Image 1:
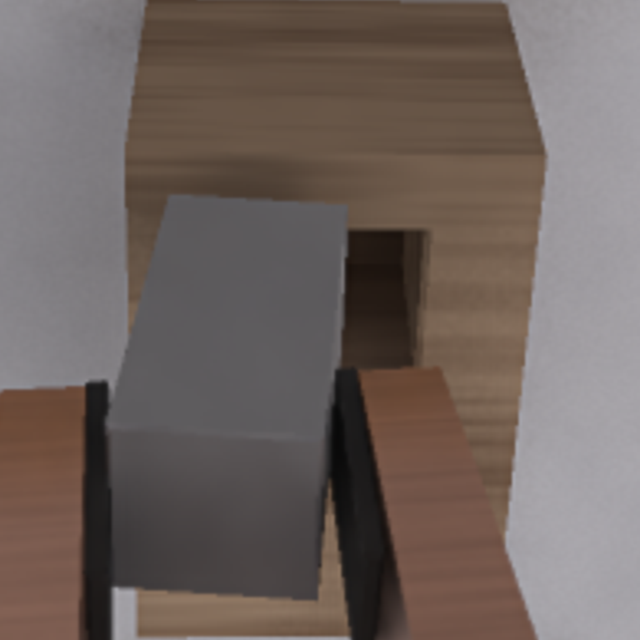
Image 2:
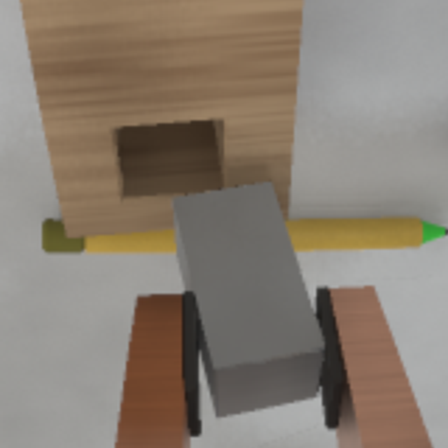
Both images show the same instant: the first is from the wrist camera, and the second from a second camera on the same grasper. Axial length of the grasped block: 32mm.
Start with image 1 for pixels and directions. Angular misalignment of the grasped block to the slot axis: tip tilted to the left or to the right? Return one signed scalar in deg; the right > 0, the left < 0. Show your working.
Tip at [257, 272]
30 mm back along its center line: [216, 500]
If it were straight, that would be at [254, 509]
The difference has a component of 37.3 px to the left
At about 13.08 px/mm, that's 37.3 / 13.08 = 2.9 mm
Its tail end leans asin(2.9 / 30) = 6° that way, so its tip points to the right
=> 6
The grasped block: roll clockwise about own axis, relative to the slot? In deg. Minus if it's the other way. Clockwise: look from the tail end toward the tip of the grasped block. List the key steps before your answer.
Across its tip, its midline runs from [170, 266] to [344, 277]
Matched to the slot, that would run from [170, 266] to [344, 277]
So it's rolled about 0°
=> 0
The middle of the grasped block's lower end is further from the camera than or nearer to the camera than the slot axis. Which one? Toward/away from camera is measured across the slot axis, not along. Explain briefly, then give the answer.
Image 1: tip at [257, 272], slot at [332, 305]
Image 2: tip at [222, 218], slot at [171, 162]
Let g be the gap along the axis, d the offset away from image 1's camera, and s the offset to the right in image 1
s ≈ -7.1 mm
In image 1 it looks -3.4 mm out along the axis: 0.61 g + 0.79 d + 0.03 s = -3.4
In image 2 it looks 10.1 mm out along the axis: 0.74 g - 0.67 d + 0.01 s = 10.1
Solving: g = 5.9 mm, d = -8.6 mm
=> Nearer
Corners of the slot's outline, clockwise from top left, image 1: [246, 232], [425, 233], [414, 375], [244, 374]
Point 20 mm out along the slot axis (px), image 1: [340, 447]
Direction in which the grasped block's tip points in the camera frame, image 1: [0.04, -0.43, 0.90]
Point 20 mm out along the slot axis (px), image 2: [182, 261]
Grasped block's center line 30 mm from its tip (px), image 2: [266, 375]
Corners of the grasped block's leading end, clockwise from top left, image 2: [171, 196], [270, 179], [267, 238], [176, 254]
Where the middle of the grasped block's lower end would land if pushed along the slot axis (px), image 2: [218, 191]
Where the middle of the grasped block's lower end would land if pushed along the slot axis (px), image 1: [257, 234]
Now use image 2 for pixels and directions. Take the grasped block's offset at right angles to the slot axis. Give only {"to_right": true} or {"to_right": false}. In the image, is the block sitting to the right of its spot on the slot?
{"to_right": true}
